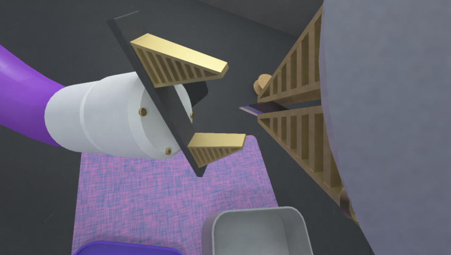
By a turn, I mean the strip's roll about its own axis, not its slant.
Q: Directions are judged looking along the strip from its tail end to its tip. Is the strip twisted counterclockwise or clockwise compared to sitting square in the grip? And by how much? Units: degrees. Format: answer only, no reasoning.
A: Clockwise, 19.8°
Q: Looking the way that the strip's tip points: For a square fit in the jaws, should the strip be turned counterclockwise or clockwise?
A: Counterclockwise
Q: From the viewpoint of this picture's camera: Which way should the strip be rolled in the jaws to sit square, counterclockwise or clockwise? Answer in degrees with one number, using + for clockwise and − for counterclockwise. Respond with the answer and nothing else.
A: -19.8
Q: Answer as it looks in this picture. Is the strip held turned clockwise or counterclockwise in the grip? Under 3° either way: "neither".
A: Clockwise
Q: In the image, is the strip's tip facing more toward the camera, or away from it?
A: Away
